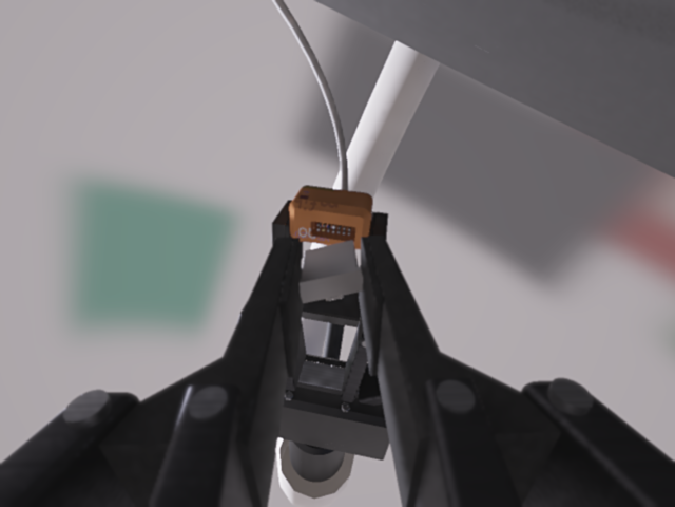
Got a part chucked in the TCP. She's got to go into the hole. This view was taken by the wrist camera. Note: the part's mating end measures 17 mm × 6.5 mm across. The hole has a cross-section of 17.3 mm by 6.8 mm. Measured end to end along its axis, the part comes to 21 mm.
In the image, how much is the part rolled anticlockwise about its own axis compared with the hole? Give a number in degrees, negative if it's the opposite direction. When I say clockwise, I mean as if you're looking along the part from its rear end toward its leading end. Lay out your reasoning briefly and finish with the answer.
Across its leading end, its midline runs from (306, 258) to (355, 247)
Matched to the hole, that would run from (305, 251) to (355, 254)
So it's rolled about 17° anticlockwise
So: 17
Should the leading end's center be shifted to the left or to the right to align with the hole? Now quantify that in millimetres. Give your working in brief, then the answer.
Leading end at (330, 253), hole at (332, 231)
Gap along the axis ≈ 13.9 mm
Pushed straight in, it lands at (337, 232)
Its miss has a component of 4.6 px to the right
Scale that way ≈ 2.65 px/mm
Offset = 4.6 / 2.65 = 1.7 mm
So: Left, 1.7 mm
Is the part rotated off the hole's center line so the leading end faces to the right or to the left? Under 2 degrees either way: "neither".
Left
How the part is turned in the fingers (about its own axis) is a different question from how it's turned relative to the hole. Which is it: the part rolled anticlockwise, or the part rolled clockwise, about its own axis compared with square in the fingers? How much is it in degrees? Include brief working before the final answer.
Across its leading end, its midline runs from (306, 258) to (355, 247)
Square in the fingers, that would run from (305, 253) to (355, 252)
So it's rolled about 13° anticlockwise
So: Anticlockwise, 13 degrees
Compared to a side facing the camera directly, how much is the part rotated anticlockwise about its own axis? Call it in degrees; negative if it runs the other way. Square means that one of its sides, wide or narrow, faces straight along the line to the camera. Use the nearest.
13
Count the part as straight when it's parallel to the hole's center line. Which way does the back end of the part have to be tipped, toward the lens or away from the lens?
Away from the lens
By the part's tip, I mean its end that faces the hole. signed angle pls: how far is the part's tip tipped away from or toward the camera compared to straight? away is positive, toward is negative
+10°
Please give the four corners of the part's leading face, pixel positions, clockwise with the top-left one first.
(304, 250), (353, 239), (356, 256), (309, 266)
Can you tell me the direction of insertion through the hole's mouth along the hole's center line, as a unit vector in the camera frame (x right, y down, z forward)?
[0.17, -0.56, 0.81]
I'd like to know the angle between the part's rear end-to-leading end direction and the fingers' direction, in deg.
0 degrees
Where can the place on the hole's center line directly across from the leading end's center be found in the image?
(325, 252)
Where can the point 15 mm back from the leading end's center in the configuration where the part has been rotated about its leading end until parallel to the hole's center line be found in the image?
(321, 281)
